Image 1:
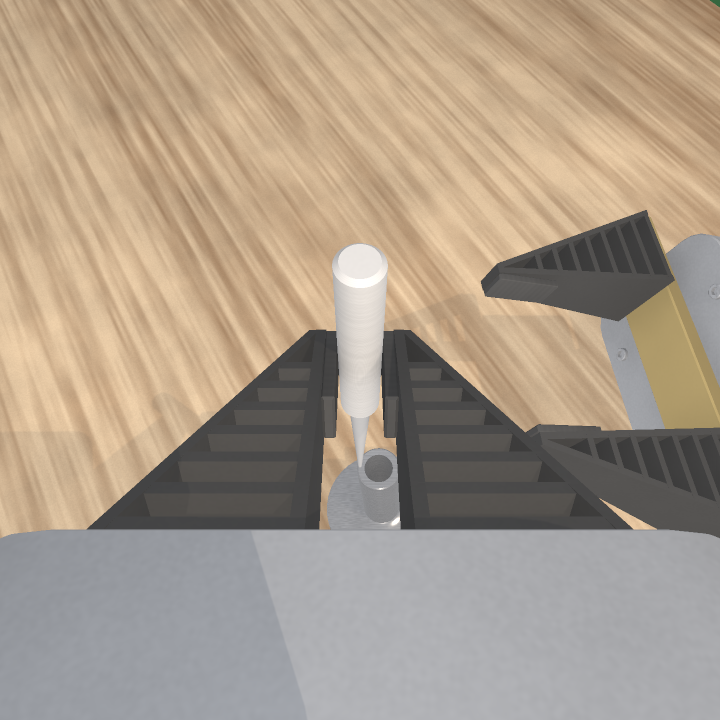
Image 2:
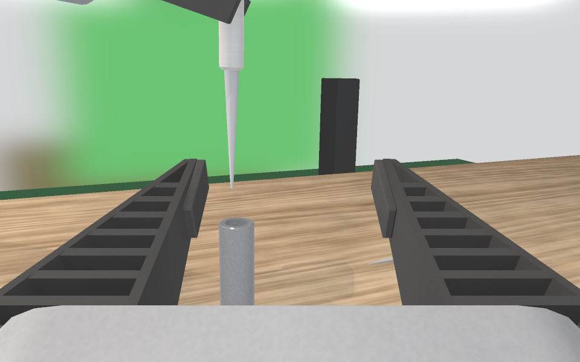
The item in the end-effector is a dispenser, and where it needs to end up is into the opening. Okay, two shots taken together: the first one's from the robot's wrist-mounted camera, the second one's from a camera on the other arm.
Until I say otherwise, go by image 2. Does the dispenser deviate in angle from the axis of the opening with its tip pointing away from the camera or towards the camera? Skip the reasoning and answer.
away

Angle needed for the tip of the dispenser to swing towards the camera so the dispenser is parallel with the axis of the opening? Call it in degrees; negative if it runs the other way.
3.1

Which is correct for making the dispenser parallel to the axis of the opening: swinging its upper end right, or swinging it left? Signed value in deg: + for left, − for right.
0.5

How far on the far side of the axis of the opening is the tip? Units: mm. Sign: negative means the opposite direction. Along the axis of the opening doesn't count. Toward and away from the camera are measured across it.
5.9

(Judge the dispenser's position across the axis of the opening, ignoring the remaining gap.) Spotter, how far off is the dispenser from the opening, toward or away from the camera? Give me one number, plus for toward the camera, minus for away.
-5.9 mm

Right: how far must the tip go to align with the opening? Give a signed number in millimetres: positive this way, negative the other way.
1.7

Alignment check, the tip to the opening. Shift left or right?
right
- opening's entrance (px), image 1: (378, 468)
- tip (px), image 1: (359, 465)
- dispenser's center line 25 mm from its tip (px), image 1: (359, 434)
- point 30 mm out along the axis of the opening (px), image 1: (376, 435)
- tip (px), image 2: (231, 188)
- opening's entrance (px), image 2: (236, 222)
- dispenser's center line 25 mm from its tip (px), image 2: (231, 125)
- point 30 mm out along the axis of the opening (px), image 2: (235, 146)
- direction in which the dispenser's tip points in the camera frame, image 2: [-0.03, 0.96, 0.27]
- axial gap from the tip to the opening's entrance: 12.4 mm
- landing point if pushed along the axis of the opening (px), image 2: (232, 218)
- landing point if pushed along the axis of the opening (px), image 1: (361, 477)

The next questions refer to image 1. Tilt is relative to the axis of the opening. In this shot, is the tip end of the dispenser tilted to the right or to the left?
It's tilted to the left.

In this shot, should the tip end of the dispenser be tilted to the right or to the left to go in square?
It should be tilted to the right.
